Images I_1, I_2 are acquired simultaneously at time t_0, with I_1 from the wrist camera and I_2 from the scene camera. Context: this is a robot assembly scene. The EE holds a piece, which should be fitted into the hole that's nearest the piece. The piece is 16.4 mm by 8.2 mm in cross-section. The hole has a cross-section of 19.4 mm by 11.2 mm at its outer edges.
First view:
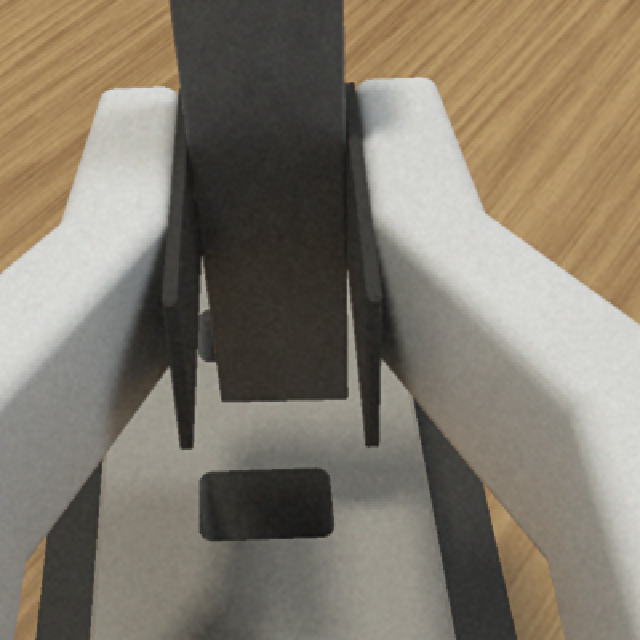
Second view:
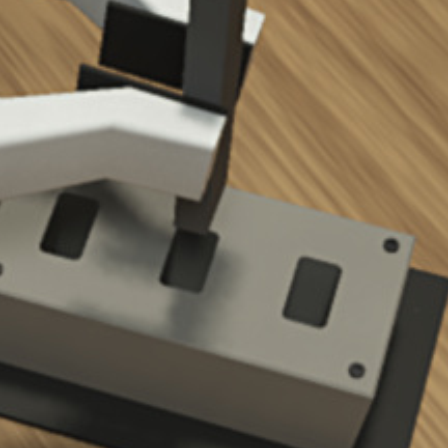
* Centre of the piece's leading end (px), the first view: (283, 375)
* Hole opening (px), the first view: (265, 503)
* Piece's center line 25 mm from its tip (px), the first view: (274, 251)
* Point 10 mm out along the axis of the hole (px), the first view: (262, 462)
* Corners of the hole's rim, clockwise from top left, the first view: (198, 471), (328, 467), (336, 537), (199, 541)
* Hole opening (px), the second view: (189, 258)
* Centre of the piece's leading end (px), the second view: (200, 204)
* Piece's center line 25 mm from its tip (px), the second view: (206, 136)
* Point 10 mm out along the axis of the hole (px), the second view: (193, 236)
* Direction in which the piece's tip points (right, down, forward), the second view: [0.09, 0.47, 0.88]
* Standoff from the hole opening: 28 mm
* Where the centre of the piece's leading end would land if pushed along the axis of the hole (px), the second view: (187, 270)
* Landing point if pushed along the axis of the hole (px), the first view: (289, 499)
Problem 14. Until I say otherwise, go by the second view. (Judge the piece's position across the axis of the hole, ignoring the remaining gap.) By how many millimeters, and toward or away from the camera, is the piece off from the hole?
3 mm toward the camera.
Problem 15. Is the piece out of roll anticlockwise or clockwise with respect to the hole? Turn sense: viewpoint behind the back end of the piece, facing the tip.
Clockwise
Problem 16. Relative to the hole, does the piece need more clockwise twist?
No.
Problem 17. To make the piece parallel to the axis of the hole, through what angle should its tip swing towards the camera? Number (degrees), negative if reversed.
-1
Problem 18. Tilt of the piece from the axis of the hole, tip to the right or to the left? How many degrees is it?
3° right
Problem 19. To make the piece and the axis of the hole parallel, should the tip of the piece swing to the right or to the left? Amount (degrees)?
3° left
